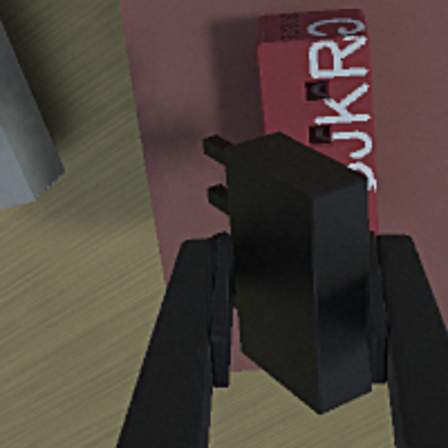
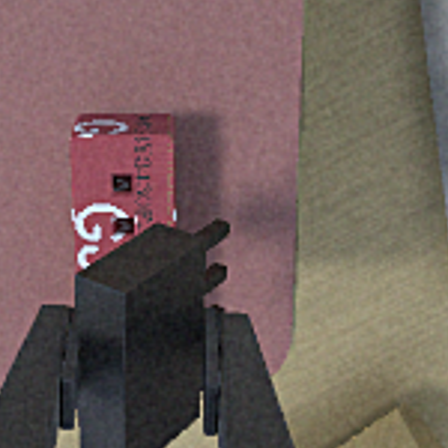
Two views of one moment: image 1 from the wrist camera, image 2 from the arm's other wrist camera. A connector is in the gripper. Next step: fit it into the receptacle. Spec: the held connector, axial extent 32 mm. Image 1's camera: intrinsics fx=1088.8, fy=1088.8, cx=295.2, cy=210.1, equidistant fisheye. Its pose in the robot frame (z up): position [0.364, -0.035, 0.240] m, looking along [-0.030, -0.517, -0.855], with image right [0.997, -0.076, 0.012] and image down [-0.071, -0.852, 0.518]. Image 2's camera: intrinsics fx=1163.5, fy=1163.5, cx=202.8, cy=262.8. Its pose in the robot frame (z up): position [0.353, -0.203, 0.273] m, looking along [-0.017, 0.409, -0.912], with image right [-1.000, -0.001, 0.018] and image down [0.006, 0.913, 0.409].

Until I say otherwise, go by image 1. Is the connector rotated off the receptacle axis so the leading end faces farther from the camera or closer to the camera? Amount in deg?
Farther, 8°
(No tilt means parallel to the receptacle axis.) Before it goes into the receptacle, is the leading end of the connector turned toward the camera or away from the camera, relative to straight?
away
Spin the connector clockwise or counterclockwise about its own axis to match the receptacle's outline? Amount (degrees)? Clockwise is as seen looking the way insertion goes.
Counterclockwise, 3°
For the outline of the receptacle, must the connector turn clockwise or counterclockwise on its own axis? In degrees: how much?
Counterclockwise, 3°
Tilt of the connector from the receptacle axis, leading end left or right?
Left
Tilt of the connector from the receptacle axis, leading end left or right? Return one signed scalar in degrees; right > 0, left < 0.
-34
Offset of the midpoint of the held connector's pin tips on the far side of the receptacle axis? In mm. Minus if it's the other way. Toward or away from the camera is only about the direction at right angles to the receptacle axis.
+1
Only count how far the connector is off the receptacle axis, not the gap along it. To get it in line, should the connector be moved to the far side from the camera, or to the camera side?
To the camera side, 1 mm.
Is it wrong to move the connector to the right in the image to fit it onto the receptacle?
No
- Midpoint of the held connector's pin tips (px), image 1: (216, 216)
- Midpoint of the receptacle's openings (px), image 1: (320, 157)
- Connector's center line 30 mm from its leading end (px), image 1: (333, 295)
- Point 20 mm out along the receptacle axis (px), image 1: (325, 221)
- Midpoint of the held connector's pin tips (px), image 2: (220, 291)
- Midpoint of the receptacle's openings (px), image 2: (125, 248)
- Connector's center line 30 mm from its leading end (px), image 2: (110, 375)
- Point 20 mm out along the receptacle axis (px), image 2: (120, 296)
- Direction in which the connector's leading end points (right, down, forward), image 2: [0.55, -0.39, 0.74]
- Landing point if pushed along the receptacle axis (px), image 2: (217, 250)
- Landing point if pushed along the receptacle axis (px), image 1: (221, 162)
